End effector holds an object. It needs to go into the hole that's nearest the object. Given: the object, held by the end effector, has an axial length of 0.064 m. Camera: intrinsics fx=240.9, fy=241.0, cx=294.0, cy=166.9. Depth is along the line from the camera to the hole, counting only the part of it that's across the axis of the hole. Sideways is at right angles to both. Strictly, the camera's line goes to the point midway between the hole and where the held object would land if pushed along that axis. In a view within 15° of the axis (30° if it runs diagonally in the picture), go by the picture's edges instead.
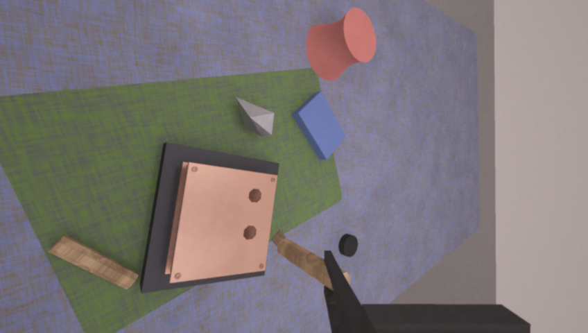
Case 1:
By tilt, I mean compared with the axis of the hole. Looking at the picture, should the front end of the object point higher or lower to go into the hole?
lower
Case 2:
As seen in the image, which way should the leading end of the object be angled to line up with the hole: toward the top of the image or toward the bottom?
bottom
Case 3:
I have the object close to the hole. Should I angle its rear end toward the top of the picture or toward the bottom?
Top
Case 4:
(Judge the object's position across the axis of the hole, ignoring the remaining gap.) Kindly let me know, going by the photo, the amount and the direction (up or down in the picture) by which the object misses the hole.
Up, 2.4 mm
